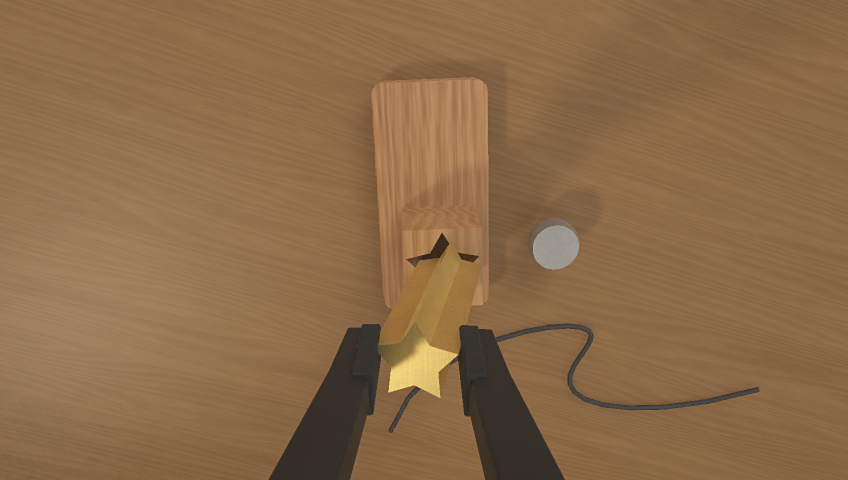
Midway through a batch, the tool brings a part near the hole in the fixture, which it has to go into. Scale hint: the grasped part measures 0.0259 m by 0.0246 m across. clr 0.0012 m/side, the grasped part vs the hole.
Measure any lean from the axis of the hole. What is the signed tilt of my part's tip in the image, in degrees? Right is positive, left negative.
11°
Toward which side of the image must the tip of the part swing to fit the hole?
Left
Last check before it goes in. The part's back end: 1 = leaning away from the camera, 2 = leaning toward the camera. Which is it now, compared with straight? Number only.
2
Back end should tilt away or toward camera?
away
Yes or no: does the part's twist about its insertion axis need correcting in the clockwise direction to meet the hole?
No
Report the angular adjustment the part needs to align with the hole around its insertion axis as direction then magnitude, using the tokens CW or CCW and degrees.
CCW 3
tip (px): [450, 272]
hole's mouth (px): [443, 268]
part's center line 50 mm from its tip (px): [429, 324]
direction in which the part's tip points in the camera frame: [0.18, -0.30, 0.94]
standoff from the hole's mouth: 4.4 mm
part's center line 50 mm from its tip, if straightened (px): [459, 325]
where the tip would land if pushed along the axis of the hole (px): [449, 268]
